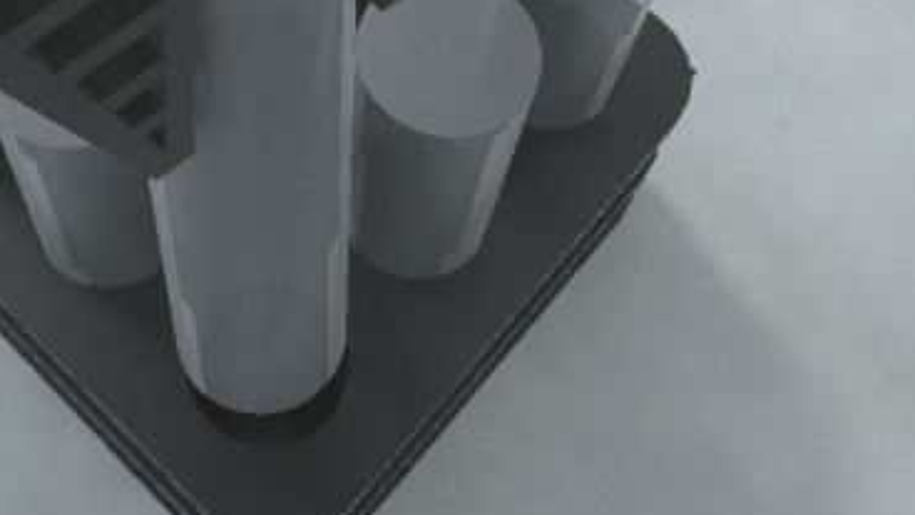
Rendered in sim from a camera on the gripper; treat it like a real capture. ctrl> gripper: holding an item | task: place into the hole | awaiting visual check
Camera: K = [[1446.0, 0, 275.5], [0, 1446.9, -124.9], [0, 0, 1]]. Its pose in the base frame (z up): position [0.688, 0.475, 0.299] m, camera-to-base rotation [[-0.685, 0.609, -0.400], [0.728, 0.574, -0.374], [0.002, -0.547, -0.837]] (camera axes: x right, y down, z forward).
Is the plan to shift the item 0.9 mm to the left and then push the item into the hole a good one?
No. That move goes the wrong way. Swing the item's top 8.8 degrees toward the bottom of the picture, pivoting on its tip. Move the item 0.9 mm to the right. Then slide it straight in.

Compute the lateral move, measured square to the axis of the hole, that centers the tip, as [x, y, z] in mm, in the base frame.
[-0.7, 0.6, 0.0]

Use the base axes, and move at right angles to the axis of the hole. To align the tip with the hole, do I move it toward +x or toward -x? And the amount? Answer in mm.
-x, 0.7 mm

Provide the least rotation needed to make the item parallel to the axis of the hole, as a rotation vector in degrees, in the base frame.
[-7, 5, 0]
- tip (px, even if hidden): (261, 332)
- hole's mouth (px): (267, 360)
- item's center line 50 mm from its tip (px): (249, 166)
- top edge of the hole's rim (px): (267, 279)
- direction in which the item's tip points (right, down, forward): [0.02, 0.67, 0.74]
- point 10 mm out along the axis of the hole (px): (267, 343)
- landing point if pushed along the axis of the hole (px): (261, 360)
